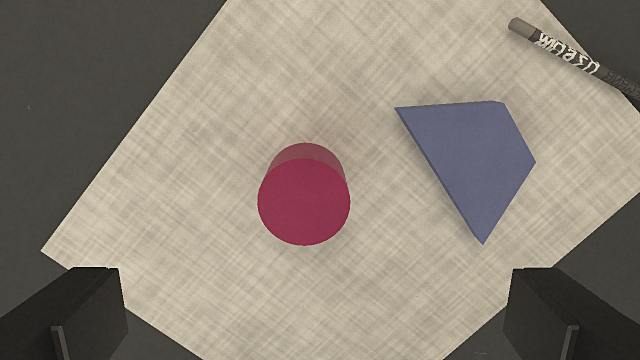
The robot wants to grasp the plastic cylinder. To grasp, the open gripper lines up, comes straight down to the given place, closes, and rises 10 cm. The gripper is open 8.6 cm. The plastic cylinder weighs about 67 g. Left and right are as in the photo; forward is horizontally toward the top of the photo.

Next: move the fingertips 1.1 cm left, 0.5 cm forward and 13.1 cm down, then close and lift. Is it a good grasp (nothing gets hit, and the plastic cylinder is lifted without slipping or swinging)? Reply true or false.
false

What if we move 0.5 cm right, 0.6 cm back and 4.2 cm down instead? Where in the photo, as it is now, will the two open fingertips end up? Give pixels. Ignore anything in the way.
[203, 241] and [460, 242]

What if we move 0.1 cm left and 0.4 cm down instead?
[126, 291] and [494, 291]
